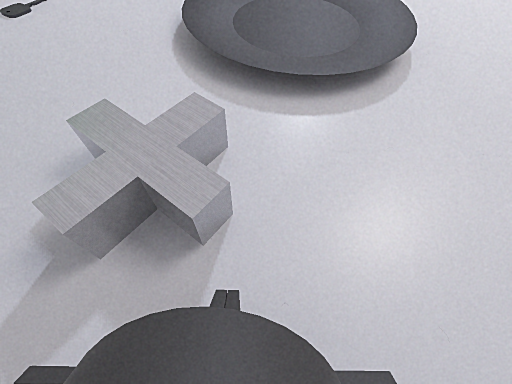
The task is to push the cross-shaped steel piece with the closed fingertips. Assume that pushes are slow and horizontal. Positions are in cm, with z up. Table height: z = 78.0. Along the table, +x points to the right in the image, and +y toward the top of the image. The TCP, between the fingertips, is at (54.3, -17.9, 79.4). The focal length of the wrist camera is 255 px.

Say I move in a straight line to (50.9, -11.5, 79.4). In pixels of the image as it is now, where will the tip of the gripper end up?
(176, 186)

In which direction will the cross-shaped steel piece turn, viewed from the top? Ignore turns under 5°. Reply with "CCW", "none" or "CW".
CCW

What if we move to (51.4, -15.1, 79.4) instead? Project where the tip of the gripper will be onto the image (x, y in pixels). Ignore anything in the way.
(174, 242)
